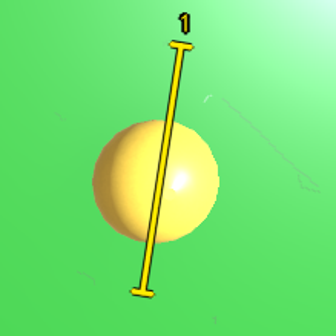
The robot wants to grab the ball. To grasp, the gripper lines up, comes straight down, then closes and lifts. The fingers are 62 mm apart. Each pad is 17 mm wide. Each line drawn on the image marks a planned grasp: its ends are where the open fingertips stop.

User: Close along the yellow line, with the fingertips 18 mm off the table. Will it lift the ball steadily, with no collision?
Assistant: Yes
